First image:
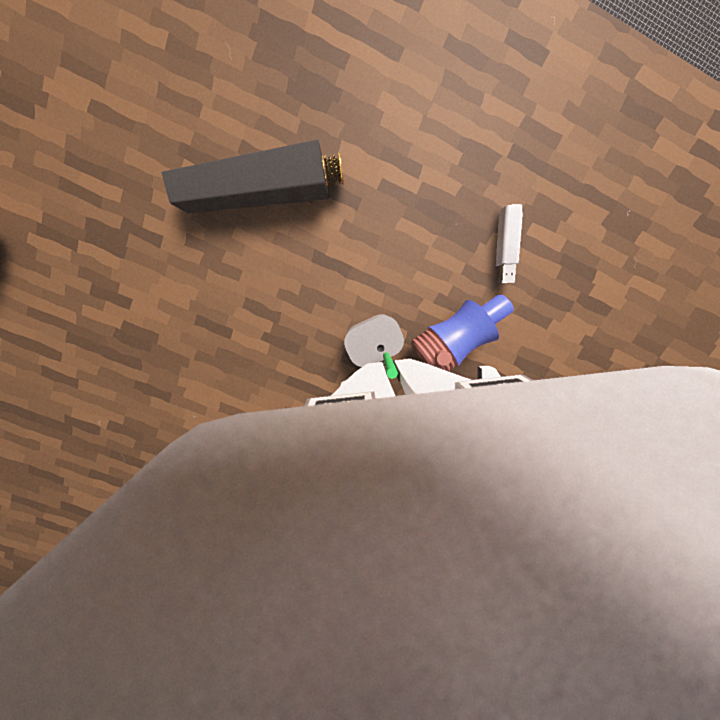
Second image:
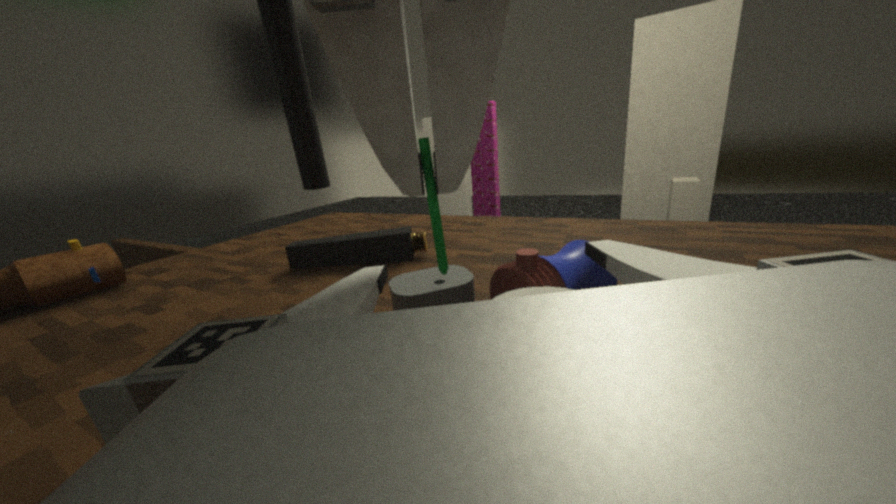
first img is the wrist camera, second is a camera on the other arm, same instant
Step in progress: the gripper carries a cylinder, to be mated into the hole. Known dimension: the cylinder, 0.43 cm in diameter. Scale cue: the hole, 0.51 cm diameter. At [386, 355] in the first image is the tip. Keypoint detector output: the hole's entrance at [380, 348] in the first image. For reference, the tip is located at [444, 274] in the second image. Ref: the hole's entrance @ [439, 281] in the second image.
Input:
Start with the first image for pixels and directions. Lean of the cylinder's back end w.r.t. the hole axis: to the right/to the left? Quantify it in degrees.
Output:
4° left
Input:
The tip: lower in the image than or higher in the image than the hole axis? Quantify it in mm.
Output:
3.4 mm lower
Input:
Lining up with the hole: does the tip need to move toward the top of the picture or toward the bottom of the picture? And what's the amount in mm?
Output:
3.4 mm up
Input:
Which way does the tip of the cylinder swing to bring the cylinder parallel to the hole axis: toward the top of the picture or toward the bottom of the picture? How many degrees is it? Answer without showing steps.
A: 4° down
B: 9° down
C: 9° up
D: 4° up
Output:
D
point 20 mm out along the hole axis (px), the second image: [435, 237]
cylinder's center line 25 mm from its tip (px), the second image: [435, 215]
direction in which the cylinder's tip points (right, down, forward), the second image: [0.14, 0.96, 0.24]
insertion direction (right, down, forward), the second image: [0.09, 0.95, 0.31]
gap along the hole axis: 4.9 mm
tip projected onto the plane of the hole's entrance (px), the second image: [445, 284]
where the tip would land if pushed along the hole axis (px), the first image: [385, 353]
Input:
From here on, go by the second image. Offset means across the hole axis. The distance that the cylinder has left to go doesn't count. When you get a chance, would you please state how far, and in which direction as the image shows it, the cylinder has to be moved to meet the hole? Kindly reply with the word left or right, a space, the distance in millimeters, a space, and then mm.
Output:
left 2.4 mm
